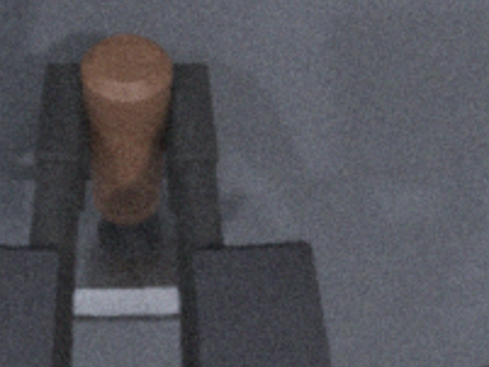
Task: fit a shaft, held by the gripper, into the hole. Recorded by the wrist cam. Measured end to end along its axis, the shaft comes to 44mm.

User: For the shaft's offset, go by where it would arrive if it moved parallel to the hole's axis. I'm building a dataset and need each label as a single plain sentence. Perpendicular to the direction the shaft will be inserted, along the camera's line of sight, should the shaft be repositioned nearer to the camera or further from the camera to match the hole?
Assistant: It should be repositioned nearer to the camera.

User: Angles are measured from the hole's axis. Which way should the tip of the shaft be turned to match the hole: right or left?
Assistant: Right

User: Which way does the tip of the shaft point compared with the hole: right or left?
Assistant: Left
